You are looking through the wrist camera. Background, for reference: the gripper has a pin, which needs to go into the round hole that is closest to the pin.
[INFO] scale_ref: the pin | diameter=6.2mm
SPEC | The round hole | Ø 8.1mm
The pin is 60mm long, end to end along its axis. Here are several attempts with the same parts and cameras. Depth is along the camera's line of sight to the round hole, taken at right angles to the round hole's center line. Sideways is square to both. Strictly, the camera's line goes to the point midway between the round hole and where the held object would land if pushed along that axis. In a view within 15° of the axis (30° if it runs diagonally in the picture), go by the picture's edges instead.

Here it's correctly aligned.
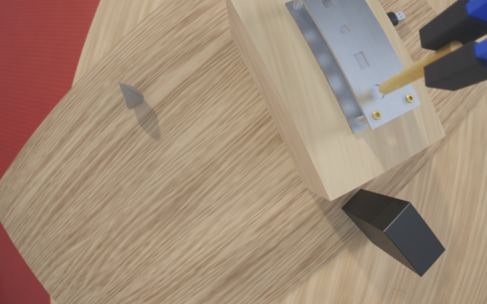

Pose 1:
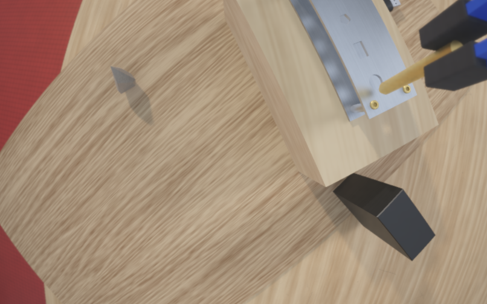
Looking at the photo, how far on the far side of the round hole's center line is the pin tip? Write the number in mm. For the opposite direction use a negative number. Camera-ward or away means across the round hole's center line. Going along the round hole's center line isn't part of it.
-1.8
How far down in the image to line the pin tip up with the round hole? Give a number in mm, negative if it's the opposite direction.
-4.8
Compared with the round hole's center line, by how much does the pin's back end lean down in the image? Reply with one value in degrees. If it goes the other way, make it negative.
-5
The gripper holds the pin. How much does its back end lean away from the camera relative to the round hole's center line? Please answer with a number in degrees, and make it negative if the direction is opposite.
-1
